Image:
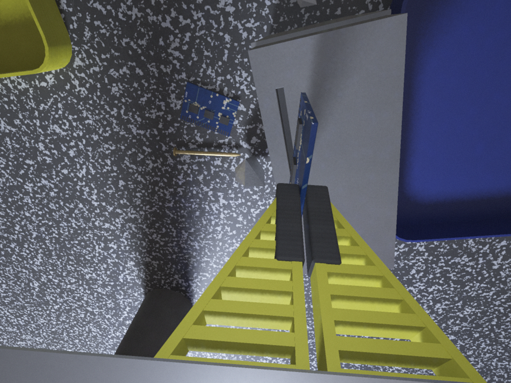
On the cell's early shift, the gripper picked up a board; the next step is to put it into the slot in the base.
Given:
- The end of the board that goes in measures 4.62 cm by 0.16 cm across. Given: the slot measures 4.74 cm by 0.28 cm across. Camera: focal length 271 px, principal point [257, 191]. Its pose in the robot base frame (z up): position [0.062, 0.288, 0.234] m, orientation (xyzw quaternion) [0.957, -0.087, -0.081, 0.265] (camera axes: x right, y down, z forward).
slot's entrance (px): [289, 147]
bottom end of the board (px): [295, 153]
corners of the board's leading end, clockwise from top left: [300, 93], [305, 93], [290, 201], [286, 200]
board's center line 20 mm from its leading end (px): [298, 178]
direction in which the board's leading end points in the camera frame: [0.05, -0.54, 0.84]
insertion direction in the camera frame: [0.11, -0.52, 0.85]
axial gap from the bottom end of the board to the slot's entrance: 7 mm
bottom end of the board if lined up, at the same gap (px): [289, 153]
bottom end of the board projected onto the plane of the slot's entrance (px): [294, 146]
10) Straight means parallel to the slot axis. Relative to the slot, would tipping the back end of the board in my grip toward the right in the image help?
No
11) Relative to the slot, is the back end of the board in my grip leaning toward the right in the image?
Yes
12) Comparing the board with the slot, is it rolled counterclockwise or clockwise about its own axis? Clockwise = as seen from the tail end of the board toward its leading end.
clockwise
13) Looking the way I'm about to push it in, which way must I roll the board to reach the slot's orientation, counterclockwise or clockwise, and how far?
Counterclockwise, 15°.
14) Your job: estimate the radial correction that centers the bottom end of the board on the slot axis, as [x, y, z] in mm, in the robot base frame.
[-2.2, 0.2, 0.0]
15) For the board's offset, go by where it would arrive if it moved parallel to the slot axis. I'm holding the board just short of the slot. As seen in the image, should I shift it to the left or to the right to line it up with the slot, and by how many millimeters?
To the left, 2 mm
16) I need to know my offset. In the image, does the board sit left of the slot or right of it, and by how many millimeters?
Right of it, 2 mm
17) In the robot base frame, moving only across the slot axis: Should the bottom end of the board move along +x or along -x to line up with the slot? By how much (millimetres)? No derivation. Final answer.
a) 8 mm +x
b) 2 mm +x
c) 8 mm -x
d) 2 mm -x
d
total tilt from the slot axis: 3°
